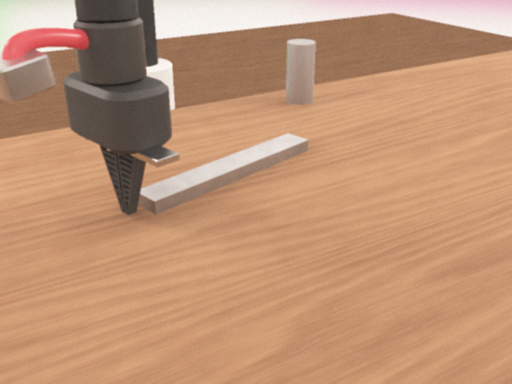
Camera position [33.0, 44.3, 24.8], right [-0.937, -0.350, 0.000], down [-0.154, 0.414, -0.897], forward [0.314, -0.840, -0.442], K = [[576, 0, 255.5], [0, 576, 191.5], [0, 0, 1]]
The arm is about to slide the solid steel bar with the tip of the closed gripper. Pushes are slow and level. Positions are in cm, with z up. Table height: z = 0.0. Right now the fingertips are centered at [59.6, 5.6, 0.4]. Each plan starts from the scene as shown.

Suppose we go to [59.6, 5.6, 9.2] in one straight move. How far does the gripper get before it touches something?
All the way

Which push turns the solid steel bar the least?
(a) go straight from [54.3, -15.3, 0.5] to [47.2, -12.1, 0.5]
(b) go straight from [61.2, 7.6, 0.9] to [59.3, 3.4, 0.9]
(b)

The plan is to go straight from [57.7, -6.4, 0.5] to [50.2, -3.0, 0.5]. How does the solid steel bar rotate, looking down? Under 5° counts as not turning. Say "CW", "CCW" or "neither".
CCW
